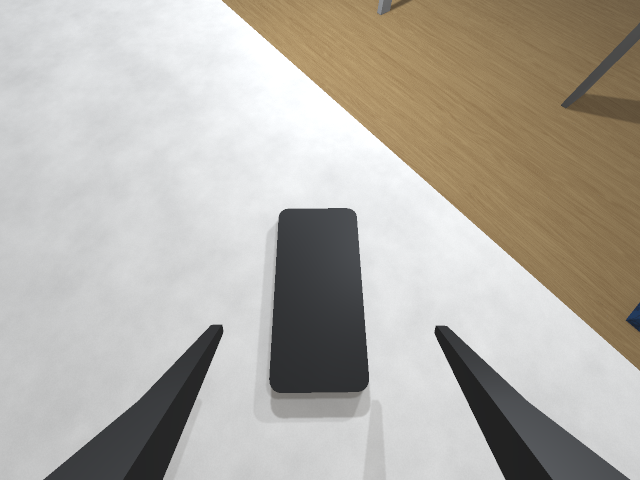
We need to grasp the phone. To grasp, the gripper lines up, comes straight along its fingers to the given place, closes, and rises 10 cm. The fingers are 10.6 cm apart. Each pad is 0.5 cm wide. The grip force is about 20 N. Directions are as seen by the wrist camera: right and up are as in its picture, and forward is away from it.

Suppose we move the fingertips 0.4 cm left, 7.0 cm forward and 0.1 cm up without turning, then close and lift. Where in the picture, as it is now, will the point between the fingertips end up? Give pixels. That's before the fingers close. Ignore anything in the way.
[321, 296]

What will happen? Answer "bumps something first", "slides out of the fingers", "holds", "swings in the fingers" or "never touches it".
never touches it
